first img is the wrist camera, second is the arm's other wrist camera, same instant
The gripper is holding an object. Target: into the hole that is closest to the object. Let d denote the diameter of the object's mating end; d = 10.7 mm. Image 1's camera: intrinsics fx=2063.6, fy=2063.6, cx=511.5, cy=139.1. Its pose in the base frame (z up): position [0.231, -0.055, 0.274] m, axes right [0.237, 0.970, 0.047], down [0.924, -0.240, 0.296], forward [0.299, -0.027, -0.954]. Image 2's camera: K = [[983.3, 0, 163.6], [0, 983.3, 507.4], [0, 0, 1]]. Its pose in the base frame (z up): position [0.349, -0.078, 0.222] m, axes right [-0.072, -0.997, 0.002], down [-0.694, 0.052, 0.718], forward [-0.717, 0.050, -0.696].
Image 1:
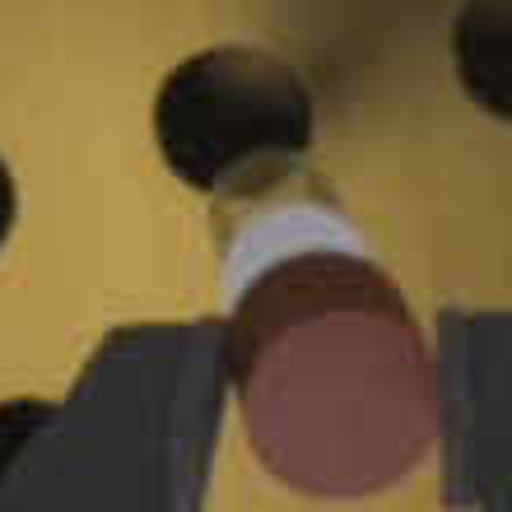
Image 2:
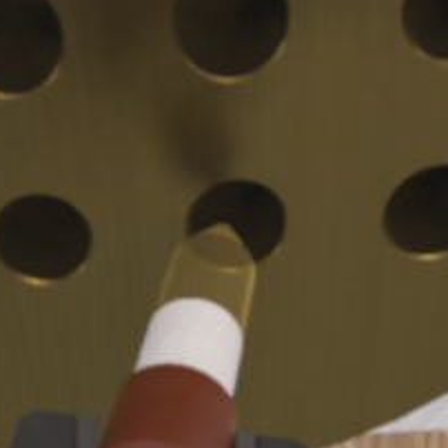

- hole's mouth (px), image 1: [232, 124]
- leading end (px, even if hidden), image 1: [261, 178]
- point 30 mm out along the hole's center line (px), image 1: [198, 241]
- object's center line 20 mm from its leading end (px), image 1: [289, 255]
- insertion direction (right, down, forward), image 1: [-0.05, -0.30, 0.95]
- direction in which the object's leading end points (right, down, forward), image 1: [-0.22, -0.27, 0.94]
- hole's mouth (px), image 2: [236, 227]
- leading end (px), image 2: [222, 232]
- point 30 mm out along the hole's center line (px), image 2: [250, 361]
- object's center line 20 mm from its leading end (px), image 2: [200, 319]
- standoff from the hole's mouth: 7 mm
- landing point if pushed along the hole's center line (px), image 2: [220, 206]
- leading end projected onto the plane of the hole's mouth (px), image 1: [266, 153]
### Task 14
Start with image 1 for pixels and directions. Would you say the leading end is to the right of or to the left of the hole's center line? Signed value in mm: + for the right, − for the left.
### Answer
4
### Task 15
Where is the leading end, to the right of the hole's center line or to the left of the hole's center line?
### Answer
right
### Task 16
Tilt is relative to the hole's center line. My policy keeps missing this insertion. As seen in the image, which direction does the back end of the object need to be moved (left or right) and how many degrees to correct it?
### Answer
Left, 9 degrees
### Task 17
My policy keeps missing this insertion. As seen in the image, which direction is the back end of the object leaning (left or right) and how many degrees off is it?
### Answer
Right, 9 degrees
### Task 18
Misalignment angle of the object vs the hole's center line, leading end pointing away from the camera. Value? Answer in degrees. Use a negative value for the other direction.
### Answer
4
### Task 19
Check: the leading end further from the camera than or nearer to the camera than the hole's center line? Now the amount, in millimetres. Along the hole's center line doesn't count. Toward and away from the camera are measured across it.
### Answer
2 mm further
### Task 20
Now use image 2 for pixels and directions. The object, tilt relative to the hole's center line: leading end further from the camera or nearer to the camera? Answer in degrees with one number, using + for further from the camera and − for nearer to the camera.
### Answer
2
